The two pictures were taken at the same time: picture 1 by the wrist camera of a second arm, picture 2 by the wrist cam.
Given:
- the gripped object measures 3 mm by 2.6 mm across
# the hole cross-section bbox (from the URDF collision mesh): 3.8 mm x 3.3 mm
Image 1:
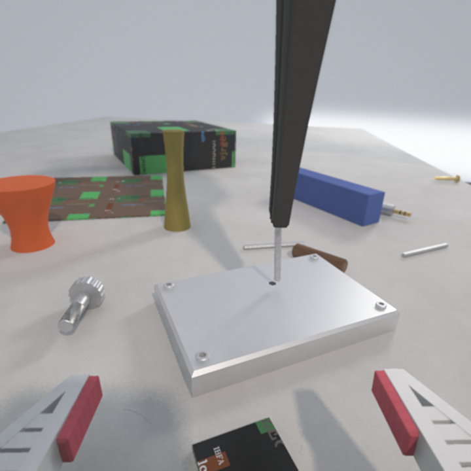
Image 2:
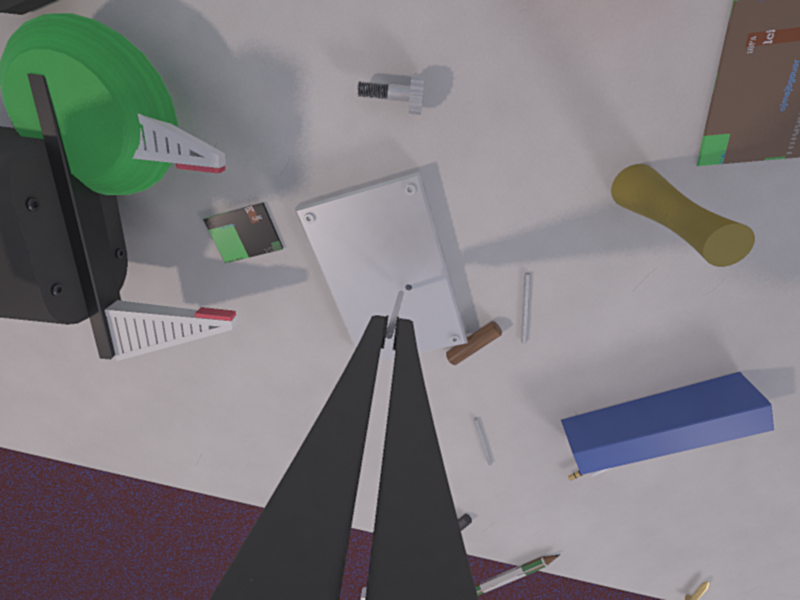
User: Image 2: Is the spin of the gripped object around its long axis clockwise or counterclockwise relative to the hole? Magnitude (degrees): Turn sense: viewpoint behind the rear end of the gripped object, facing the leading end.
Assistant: Hard to tell from this view: probably between 44 degrees clockwise and 7 degrees clockwise. A closer look or another angle would help.
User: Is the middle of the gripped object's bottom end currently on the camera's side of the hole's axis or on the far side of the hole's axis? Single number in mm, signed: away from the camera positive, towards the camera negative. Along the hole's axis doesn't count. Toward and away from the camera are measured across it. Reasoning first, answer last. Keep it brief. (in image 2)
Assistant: Image 2: leading end at (401, 293), hole at (408, 287)
Image 1: leading end at (277, 280), hole at (272, 283)
Let g be the gap along the axis, d the offset away from image 2's camera, and s the offset to the right in image 2
s ≈ -3.1 mm
In image 2 it looks 3.1 mm out along the axis: 0.47 g + 0.88 d + 0.01 s = 3.1
In image 1 it looks 1.7 mm out along the axis: 0.85 g + 0.08 d + 0.51 s = 1.7
Solving: g = 3.7 mm, d = 1.6 mm
=> 1.6
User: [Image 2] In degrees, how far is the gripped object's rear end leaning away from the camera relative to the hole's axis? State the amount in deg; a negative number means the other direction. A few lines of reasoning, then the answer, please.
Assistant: If it were straight, the gripped object would be seen about 29° from end-on
It's seen about 25° from end-on
Its rear end leans 29 - 25 = 4° towards the camera, so its leading end points away from the camera
=> -4
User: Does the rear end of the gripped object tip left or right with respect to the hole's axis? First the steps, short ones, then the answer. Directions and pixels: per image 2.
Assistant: Leading end at (401, 293)
30 mm back along its center line: (392, 323)
If it were straight, that would be at (396, 328)
The difference has a component of 4.1 px left
At about 2.44 px/mm, that's 4.1 / 2.44 = 1.7 mm
Its rear end leans asin(1.7 / 30) = 3° that way, so its leading end points right
=> Left
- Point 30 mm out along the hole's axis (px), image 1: (277, 223)
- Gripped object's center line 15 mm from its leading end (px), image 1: (277, 251)
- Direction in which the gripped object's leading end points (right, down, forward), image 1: [0.04, 0.89, 0.45]
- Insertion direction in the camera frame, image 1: [-0.03, 0.92, 0.40]
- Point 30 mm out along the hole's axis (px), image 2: (404, 321)
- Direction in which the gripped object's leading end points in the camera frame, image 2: [0.12, -0.41, 0.90]
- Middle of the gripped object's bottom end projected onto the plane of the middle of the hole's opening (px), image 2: (401, 289)
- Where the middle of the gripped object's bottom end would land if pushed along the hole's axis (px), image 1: (276, 287)
